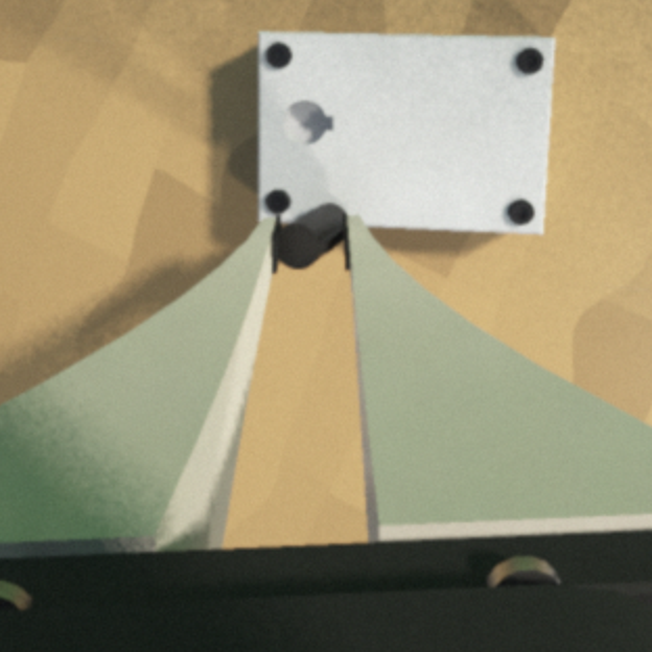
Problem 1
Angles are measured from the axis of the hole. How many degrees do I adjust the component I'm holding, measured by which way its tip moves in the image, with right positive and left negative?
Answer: -7°

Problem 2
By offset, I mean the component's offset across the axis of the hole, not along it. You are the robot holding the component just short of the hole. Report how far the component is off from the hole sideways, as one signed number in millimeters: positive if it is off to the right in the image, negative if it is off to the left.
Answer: +7 mm

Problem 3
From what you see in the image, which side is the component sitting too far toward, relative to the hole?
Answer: The right

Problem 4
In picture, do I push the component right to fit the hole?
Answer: No

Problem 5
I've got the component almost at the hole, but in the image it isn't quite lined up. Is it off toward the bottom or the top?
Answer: bottom

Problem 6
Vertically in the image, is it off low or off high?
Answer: Low
